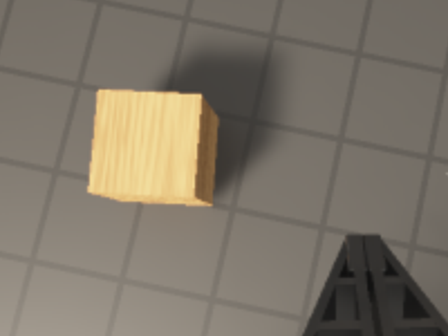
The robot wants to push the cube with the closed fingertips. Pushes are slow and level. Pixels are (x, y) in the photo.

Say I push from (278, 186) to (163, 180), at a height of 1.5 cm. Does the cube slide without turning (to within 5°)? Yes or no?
No
